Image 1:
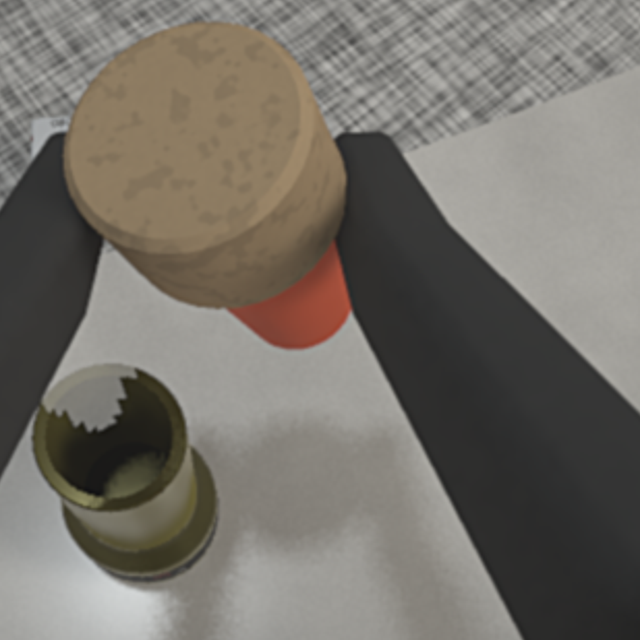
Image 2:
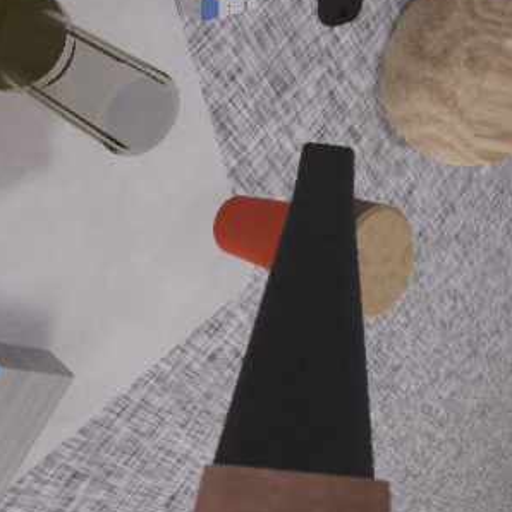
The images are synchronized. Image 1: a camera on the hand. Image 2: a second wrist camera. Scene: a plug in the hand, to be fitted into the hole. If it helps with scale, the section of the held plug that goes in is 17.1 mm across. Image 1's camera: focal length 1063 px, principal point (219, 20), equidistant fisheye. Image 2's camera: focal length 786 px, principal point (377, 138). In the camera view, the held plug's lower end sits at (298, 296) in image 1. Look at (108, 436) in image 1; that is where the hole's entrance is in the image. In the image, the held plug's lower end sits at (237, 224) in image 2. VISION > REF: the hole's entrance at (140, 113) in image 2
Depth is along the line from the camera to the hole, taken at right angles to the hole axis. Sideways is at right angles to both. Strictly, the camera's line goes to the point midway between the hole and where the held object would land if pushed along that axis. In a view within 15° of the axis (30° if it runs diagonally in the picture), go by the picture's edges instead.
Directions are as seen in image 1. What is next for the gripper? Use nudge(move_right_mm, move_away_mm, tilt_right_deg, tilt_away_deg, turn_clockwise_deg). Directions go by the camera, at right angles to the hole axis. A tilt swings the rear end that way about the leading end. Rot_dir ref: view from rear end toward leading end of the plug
nudge(-26.5, -11.9, 17, -1, 0)
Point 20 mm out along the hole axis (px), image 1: (92, 400)
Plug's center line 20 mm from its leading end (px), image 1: (257, 237)
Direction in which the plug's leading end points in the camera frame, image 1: [0.29, 0.55, 0.78]
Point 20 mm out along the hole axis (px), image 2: (194, 146)
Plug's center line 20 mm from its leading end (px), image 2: (293, 239)
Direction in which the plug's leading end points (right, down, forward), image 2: [-0.75, -0.10, 0.65]
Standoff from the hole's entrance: 19.9 mm
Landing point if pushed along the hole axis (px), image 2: (187, 191)
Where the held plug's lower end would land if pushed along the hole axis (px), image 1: (289, 343)
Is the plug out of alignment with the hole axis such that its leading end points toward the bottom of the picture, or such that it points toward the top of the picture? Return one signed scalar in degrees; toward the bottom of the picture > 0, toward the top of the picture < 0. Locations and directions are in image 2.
12
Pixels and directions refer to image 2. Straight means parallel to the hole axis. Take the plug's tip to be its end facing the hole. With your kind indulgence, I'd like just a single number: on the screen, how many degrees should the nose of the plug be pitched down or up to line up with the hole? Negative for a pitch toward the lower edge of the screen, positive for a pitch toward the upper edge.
+12°
